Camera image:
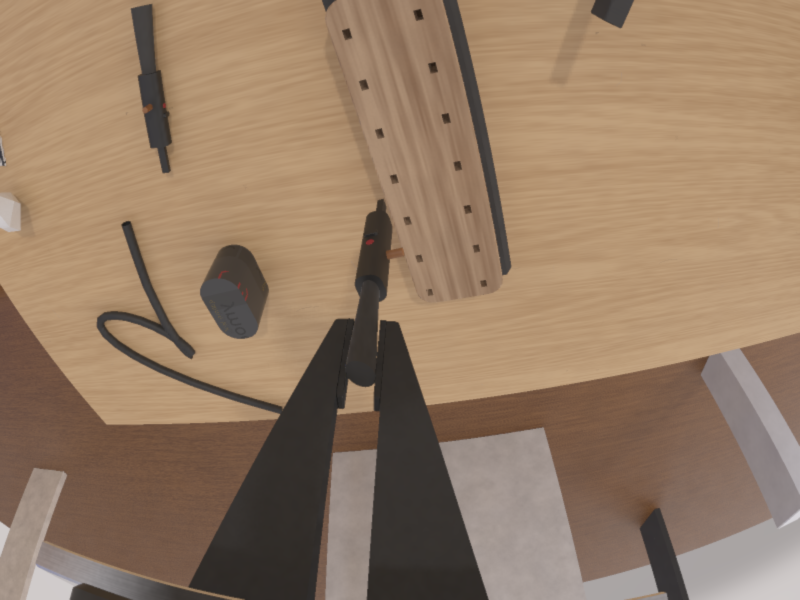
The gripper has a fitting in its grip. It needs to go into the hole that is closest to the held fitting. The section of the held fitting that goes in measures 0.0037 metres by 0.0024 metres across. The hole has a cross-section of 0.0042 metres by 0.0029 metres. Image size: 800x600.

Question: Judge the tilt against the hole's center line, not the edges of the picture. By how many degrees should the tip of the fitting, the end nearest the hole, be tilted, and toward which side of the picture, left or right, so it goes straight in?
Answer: 3° to the right
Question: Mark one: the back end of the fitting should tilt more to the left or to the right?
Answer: left
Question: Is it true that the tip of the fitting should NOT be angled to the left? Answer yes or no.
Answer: yes
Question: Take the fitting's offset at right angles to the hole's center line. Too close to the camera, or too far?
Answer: Too close.
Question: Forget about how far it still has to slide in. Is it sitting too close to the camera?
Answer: Yes
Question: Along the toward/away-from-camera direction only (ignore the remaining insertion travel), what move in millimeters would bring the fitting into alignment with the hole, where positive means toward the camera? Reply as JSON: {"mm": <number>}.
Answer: {"mm": -0.9}
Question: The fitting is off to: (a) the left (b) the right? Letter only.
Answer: a
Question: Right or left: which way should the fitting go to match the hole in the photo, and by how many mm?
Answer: Right, 2.7 mm
